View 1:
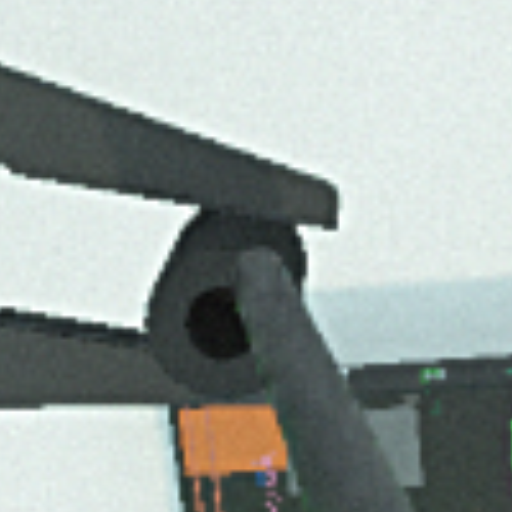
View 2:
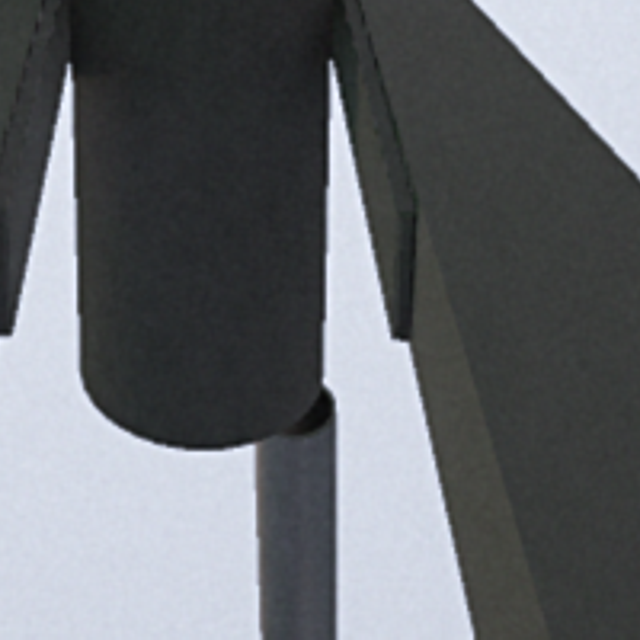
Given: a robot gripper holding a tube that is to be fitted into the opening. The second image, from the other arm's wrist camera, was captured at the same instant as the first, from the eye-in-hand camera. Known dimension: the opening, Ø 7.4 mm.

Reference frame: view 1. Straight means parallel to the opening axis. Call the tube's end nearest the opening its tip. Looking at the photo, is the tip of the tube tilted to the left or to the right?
To the left.

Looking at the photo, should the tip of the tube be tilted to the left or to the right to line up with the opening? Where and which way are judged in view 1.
To the right.

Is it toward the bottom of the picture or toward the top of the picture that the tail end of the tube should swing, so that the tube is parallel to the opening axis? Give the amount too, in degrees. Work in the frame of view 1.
1° down

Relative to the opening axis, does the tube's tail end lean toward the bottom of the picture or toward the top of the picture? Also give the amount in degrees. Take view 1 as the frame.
1° up

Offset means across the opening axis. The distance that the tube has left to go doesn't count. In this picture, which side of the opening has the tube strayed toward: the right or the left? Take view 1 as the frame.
It has strayed toward the right.

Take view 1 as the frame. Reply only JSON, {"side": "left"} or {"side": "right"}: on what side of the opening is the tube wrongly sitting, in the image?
{"side": "right"}

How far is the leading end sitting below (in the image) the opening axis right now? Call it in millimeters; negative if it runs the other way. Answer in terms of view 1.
-5.5

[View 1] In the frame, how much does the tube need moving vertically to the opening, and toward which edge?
5.5 mm, toward the bottom edge
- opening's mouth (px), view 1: (222, 323)
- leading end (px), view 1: (257, 276)
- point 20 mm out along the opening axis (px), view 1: (210, 367)
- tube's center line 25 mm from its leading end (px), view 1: (277, 322)
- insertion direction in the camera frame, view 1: [-0.06, -0.24, 0.97]
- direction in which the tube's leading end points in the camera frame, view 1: [-0.16, -0.21, 0.96]
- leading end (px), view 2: (294, 405)
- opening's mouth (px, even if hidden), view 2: (201, 366)
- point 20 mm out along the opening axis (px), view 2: (201, 624)
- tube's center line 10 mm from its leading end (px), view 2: (296, 520)
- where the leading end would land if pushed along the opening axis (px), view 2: (295, 339)
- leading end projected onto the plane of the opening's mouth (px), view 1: (259, 267)

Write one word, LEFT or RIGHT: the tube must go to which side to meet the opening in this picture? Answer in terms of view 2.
LEFT

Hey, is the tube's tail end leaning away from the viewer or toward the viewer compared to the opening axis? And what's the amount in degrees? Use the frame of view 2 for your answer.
6° away

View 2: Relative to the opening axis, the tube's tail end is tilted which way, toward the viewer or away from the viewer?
away
